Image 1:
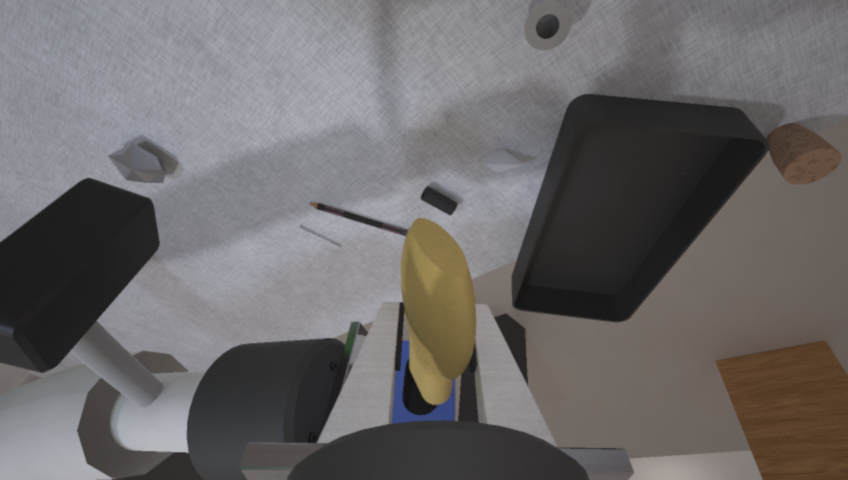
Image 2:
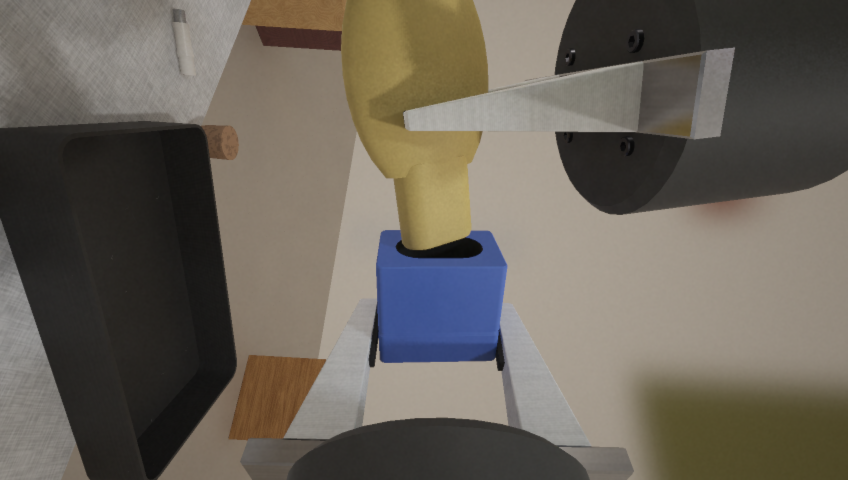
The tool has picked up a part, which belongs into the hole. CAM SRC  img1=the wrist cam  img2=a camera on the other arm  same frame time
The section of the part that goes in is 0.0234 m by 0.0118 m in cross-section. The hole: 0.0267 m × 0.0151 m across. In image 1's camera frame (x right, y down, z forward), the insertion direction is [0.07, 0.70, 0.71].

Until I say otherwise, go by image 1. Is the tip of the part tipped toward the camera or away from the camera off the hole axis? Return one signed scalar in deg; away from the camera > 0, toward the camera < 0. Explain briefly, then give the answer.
Tip at (429, 379)
50 mm back along its center line: (435, 293)
If it were straight, that would be at (419, 307)
The difference has a component of 12.9 px away from the camera
At about 2.6 px/mm, that's 12.9 / 2.6 = 5.0 mm
Its tail end leans asin(5.0 / 50) = 6° that way, so its tip points toward the camera
Final answer: -6

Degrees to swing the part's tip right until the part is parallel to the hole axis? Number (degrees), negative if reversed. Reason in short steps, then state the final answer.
Tip at (429, 379)
50 mm back along its center line: (435, 293)
If it were straight, that would be at (419, 307)
The difference has a component of 18.9 px right
At about 3.18 px/mm, that's 18.9 / 3.18 = 5.9 mm
Its tail end leans asin(5.9 / 50) = 7° that way, so its tip points left
Final answer: 7

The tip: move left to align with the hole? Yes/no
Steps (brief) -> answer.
Tip at (429, 379), hole at (422, 381)
Gap along the axis ≈ 1.4 mm
Pushed straight in, it lands at (429, 380)
Its miss has a component of 7.7 px right
Scale that way ≈ 2.47 px/mm
Offset = 7.7 / 2.47 = 3.1 mm
Final answer: yes

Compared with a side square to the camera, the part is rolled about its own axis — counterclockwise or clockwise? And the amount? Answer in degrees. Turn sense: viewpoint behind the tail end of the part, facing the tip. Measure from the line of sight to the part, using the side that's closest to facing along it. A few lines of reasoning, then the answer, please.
Across its tip, its midline runs from (416, 384) to (442, 374)
Square to the camera, that would run from (415, 378) to (443, 380)
So it's rolled about 28° counterclockwise
Final answer: 28° counterclockwise

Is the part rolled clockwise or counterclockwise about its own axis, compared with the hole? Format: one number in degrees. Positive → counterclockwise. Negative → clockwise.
28

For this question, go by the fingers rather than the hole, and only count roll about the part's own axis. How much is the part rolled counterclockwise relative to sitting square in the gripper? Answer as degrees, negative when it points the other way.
25
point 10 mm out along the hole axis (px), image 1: (420, 370)
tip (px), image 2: (437, 238)
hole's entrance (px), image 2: (439, 246)
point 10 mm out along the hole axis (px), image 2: (440, 216)
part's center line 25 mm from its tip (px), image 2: (429, 157)
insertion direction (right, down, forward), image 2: [-0.03, 0.90, 0.44]
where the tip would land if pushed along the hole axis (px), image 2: (437, 242)
